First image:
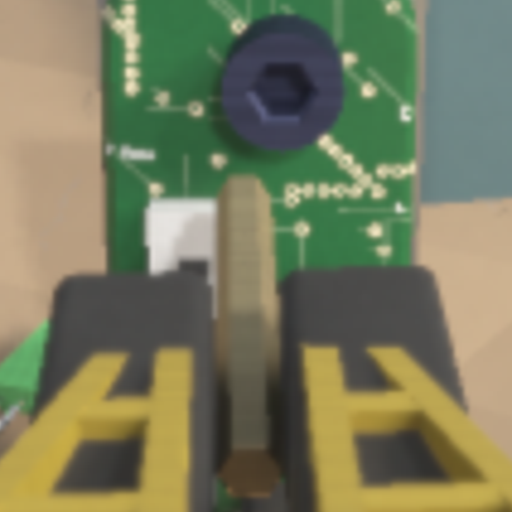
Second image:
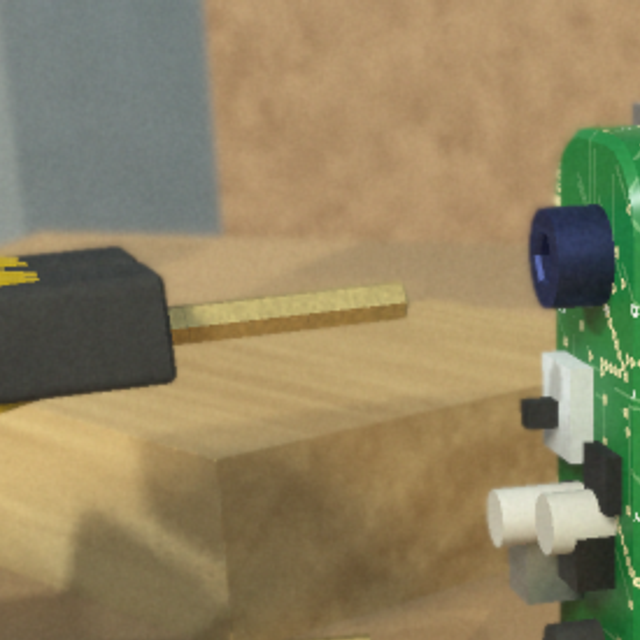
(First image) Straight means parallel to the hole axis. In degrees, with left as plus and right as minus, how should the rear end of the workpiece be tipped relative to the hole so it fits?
+3°

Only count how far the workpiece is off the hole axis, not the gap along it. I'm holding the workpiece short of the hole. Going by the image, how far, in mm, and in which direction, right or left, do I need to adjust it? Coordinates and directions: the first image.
2.3 mm, right

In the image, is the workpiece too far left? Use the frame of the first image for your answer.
Yes

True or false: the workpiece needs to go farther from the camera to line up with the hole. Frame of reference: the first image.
False

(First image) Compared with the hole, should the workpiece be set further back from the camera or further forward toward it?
Further forward

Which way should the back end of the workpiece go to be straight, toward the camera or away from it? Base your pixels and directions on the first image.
Toward the camera, by 2°.

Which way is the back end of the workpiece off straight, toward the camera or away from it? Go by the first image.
Away from the camera, by 2°.

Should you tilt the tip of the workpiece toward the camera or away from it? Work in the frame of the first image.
away
